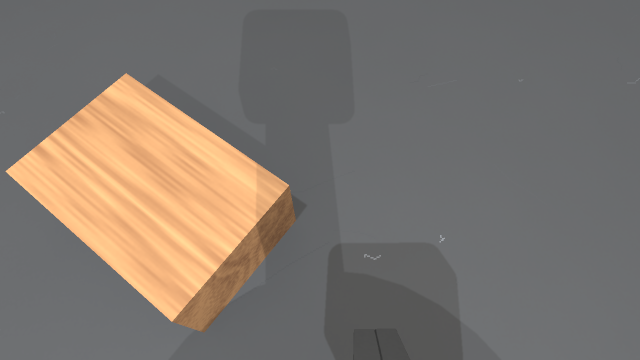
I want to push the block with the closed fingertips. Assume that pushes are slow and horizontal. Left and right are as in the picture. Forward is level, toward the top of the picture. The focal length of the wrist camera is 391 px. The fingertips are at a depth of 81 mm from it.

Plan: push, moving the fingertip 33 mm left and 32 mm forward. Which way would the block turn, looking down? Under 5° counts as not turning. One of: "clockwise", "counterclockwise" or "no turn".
counterclockwise
